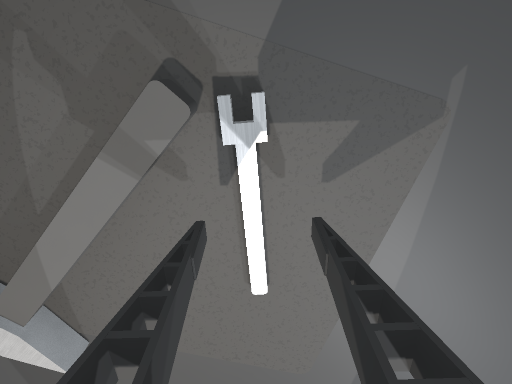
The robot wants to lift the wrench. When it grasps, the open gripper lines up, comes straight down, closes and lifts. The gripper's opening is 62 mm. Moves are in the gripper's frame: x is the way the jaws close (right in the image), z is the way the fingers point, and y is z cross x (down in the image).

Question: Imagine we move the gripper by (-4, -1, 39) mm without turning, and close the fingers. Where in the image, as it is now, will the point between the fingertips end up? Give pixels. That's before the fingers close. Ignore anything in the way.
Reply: (252, 199)

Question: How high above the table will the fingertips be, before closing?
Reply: 5 mm

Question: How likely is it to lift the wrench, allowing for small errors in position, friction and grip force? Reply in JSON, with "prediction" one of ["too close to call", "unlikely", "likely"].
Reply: {"prediction": "likely"}
